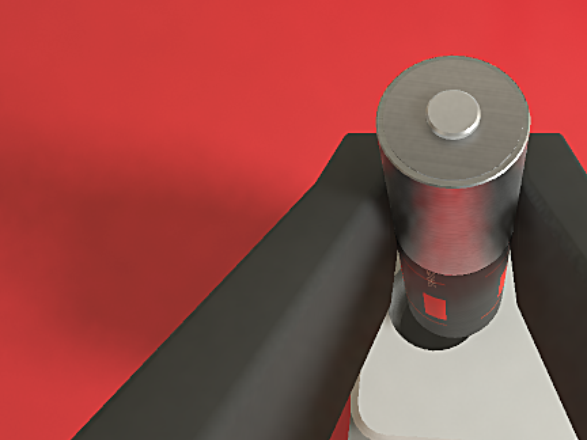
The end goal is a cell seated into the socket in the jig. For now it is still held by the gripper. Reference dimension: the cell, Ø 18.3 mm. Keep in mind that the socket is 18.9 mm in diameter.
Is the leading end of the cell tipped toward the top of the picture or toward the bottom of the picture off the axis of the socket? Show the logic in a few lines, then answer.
Leading end at (454, 290)
50 mm back along its center line: (453, 174)
If it were straight, that would be at (456, 226)
The difference has a component of 53.3 px toward the top of the picture
At about 7.26 px/mm, that's 53.3 / 7.26 = 7.3 mm
Its top leans asin(7.3 / 50) = 8° that way, so its leading end points toward the bottom of the picture
=> Down

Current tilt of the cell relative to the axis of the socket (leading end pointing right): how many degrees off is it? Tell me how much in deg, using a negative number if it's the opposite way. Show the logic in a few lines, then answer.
Leading end at (454, 290)
50 mm back along its center line: (453, 174)
If it were straight, that would be at (456, 226)
The difference has a component of 3.1 px left
At about 7.54 px/mm, that's 3.1 / 7.54 = 0.4 mm
Its top leans asin(0.4 / 50) = 0° that way
=> 0

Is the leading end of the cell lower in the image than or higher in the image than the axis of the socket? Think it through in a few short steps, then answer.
Leading end at (454, 290), socket at (435, 300)
Gap along the axis ≈ 3.9 mm
Pushed straight in, it lands at (454, 294)
Its miss has a component of 6.8 px toward the top of the picture
Scale that way ≈ 5.15 px/mm
Offset = 6.8 / 5.15 = 1.3 mm
=> Higher
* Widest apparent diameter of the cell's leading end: 95 px
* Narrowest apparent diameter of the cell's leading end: 92 px
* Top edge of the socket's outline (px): (436, 253)
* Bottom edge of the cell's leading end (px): (454, 338)
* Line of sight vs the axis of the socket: 9°
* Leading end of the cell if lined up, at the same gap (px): (435, 297)
